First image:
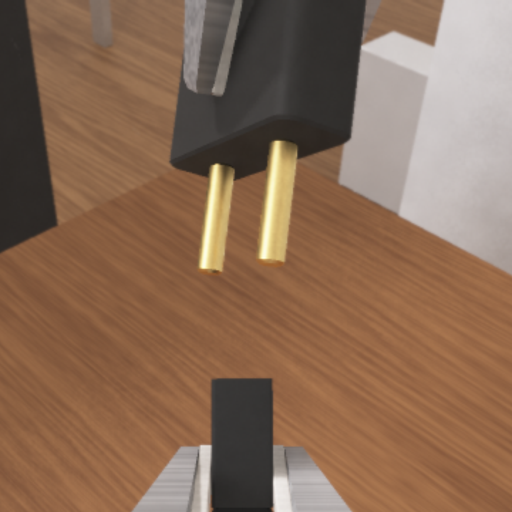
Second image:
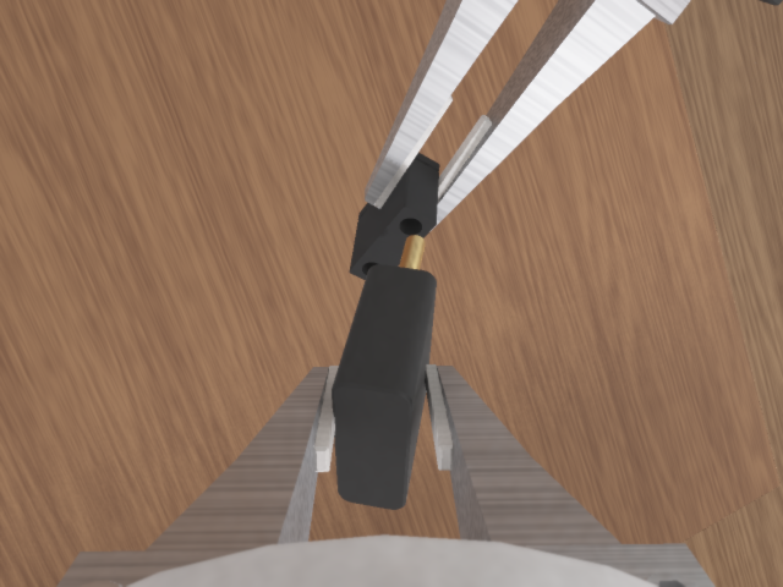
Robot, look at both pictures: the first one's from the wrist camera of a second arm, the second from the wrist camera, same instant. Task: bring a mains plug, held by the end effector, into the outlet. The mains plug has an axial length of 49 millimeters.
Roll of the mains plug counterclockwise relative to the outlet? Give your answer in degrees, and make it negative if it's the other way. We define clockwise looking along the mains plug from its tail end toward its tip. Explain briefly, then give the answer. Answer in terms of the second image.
Across its tip, its midline runs from (404, 271) to (422, 274)
Matched to the outlet, that would run from (406, 268) to (421, 277)
So it's rolled about 31° counterclockwise
=> +31
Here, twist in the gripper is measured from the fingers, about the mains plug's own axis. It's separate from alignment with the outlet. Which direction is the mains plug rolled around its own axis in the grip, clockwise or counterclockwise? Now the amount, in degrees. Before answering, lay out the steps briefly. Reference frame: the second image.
Across its tip, its midline runs from (404, 271) to (422, 274)
Square in the fingers, that would run from (404, 272) to (422, 274)
So it's rolled about 1° clockwise
=> Clockwise, 1°
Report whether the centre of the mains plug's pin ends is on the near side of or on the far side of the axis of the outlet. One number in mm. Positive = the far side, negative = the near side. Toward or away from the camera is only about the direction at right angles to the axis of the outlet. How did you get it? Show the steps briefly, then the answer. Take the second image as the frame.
The second image: tip at (413, 273), outlet at (391, 249)
The first image: tip at (237, 269), outlet at (240, 380)
Let g be the gap along the axis, d the offset away from the second image's camera, and s the offset to the right in the second image
s ≈ 6.1 mm
In the second image it looks 4.9 mm out along the axis: 0.7 g + 0.71 d - 0.02 s = 4.9
In the first image it looks 17.8 mm out along the axis: 1.0 g - 0.02 d + 0.01 s = 17.8
Solving: g = 17.5 mm, d = -10.2 mm
=> -10.2
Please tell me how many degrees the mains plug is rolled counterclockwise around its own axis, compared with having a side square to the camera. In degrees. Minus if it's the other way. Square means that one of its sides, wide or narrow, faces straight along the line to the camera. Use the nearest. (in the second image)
+7
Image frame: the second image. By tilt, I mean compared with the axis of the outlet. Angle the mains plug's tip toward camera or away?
toward
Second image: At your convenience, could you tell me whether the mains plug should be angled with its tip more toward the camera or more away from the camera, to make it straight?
Toward
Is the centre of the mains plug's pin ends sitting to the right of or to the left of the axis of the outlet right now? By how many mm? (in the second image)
Right, 6.1 mm
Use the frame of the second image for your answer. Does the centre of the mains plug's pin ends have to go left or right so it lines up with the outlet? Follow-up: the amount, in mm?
Left, 6.1 mm
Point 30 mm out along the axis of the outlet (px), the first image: (240, 210)
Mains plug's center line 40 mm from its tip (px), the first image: (266, 29)
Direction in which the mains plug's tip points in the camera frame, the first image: [-0.12, 0.99, -0.07]
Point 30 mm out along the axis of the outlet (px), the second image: (380, 340)
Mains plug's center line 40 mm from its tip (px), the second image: (380, 413)
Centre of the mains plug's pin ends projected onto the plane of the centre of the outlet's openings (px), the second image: (417, 221)
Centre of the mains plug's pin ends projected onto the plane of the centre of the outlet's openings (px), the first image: (238, 378)
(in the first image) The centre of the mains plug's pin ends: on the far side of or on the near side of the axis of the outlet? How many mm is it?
Near side, 11.9 mm
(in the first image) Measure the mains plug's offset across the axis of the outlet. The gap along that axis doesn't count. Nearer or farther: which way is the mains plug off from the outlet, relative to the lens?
Nearer
